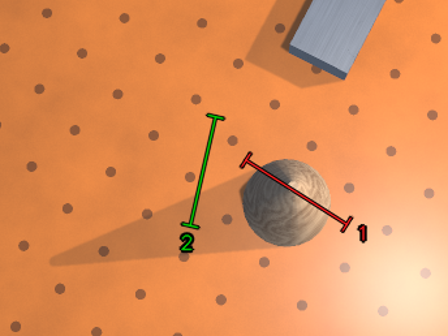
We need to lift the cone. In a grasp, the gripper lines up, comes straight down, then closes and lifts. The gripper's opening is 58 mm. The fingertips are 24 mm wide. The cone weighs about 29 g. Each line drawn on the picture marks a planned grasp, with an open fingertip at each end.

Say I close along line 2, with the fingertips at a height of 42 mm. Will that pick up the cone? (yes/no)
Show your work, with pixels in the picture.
Open fingertips: [190, 225] and [215, 116]
Way in: clear.
Between the pads: nothing. They close 24 mm to the side of it.
Answer: no
